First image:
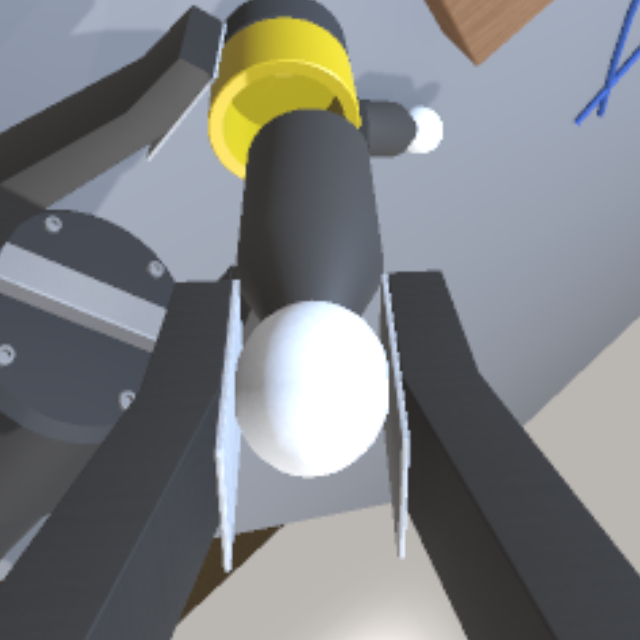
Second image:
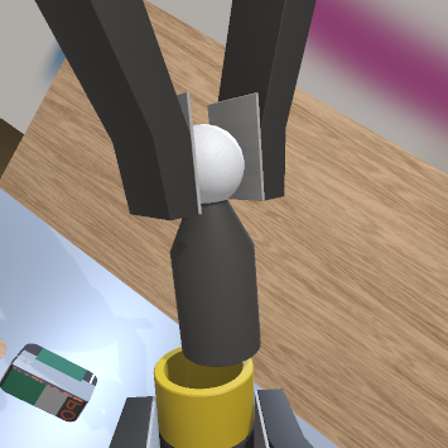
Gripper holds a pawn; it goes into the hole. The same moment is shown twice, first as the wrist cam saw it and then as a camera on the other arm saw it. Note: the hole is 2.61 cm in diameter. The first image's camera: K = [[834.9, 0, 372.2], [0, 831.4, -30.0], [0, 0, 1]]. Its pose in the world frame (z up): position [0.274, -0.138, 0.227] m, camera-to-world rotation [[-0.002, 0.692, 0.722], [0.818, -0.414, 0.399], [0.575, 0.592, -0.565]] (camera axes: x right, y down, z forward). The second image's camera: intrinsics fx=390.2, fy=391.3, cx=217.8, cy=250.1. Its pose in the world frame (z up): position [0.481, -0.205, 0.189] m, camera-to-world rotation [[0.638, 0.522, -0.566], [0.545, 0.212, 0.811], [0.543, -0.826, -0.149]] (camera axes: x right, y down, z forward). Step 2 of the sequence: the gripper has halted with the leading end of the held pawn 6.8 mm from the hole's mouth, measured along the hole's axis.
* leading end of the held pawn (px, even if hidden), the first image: (308, 160)
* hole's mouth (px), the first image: (284, 126)
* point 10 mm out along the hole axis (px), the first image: (285, 154)
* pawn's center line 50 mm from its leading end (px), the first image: (311, 347)
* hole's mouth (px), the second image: (203, 365)
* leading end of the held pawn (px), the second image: (221, 346)
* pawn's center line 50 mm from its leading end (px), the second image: (206, 190)
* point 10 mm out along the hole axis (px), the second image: (202, 337)
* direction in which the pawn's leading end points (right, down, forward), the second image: [0.09, 0.96, 0.25]
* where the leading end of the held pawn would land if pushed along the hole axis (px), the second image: (222, 365)
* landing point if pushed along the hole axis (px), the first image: (306, 141)
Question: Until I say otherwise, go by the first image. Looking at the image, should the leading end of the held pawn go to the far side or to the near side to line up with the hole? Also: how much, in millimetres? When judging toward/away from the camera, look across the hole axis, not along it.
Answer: near side, 4.2 mm
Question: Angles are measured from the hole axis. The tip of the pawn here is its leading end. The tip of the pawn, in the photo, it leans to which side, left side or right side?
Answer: right
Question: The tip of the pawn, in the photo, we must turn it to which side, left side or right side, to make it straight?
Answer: left
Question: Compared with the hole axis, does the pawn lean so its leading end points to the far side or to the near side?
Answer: far side
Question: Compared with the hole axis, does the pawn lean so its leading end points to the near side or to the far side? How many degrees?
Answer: far side, 2 deg
